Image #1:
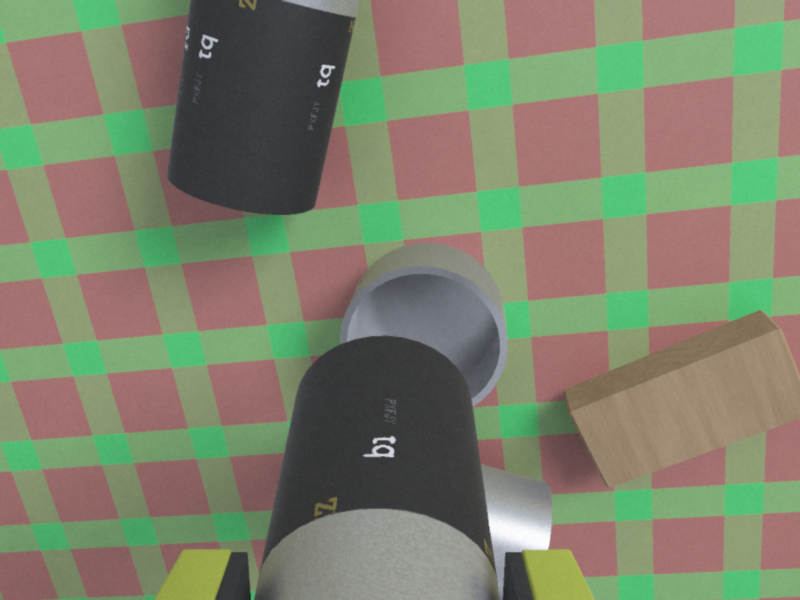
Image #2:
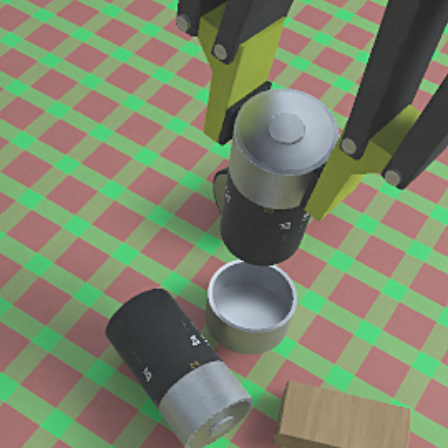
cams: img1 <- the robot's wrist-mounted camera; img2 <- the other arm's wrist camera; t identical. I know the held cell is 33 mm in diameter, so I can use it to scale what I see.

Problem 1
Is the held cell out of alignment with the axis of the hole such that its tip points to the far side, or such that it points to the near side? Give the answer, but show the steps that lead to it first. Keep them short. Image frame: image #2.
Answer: If it were straight, the held cell would be seen about 41° from end-on
It's seen about 31° from end-on
Its tail end leans 41 - 31 = 10° to the near side, so its tip points to the far side
Answer: far side
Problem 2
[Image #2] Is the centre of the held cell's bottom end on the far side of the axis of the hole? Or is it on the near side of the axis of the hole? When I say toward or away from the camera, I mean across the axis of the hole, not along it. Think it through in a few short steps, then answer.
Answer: Image #2: tip at x=261, y=229, hole at x=252, y=294
Image #1: tip at x=383, y=409, hole at x=422, y=346
Let g be the gap along the axis, d the offset away from image #2's camera, and s the offset to the right in image #2
s ≈ -2.7 mm
In image #2 it looks 25.8 mm out along the axis: 0.58 g + 0.81 d + 0.01 s = 25.8
In image #1 it looks 12.7 mm out along the axis: 0.42 g - 0.74 d - 0.53 s = 12.7
Solving: g = 36.7 mm, d = 5.6 mm
Answer: far side
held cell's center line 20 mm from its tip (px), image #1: x=381, y=485
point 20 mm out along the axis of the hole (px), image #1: x=416, y=385
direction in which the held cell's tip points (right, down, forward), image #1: [0.00, -0.49, 0.87]
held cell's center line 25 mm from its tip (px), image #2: x=270, y=194
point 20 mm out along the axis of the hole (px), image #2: x=259, y=267
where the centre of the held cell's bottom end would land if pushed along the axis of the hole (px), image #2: x=249, y=283
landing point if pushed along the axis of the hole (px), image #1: x=401, y=331
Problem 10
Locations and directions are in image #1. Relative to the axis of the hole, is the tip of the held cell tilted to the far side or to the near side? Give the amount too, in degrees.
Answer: 7 degrees to the near side
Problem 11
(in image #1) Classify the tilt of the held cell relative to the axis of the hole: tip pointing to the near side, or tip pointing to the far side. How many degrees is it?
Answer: 7 degrees to the near side
